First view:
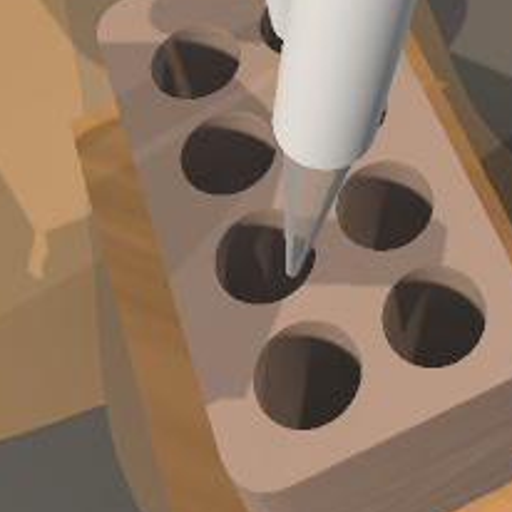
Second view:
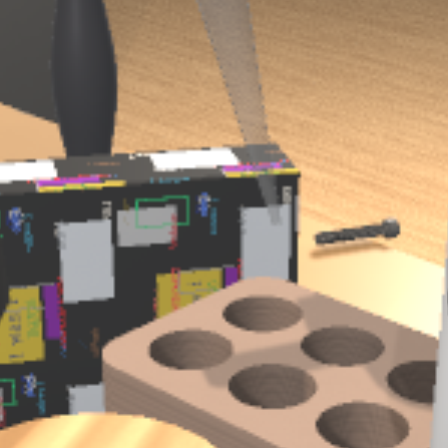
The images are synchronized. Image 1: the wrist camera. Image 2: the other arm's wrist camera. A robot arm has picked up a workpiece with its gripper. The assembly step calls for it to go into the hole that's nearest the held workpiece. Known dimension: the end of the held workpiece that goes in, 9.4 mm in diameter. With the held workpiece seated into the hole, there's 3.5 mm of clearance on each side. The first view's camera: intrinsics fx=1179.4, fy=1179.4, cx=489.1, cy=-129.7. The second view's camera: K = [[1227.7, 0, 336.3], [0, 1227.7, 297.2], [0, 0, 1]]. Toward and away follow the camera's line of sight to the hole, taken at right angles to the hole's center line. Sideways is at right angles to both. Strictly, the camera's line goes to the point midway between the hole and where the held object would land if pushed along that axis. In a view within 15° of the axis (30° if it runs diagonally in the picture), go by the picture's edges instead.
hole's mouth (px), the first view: (307, 373)

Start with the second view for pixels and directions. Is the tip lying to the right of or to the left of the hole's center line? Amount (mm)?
right, 2.5 mm

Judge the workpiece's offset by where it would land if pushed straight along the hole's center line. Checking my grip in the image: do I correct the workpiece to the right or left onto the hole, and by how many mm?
Left, 2.5 mm
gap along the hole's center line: 22.4 mm
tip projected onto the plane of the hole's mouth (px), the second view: (274, 325)
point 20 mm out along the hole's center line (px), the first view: (290, 319)
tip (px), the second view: (276, 222)
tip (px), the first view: (292, 270)
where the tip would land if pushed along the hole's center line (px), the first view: (311, 333)

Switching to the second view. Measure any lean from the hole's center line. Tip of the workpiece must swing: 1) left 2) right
1

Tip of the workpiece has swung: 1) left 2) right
2
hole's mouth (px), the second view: (262, 313)
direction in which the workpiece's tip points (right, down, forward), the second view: [0.19, 0.88, 0.44]

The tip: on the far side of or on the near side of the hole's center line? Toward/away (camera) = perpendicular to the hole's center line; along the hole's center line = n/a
near side

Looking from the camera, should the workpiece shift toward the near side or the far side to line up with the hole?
Far side
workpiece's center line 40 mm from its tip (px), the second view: (228, 21)
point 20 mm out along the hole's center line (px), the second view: (263, 223)

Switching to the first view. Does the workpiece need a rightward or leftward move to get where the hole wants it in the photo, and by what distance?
Leftward, 2.2 mm

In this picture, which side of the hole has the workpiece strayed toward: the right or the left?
It has strayed toward the right.

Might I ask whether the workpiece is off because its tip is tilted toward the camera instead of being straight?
No

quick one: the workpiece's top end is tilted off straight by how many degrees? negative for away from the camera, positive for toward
+10°
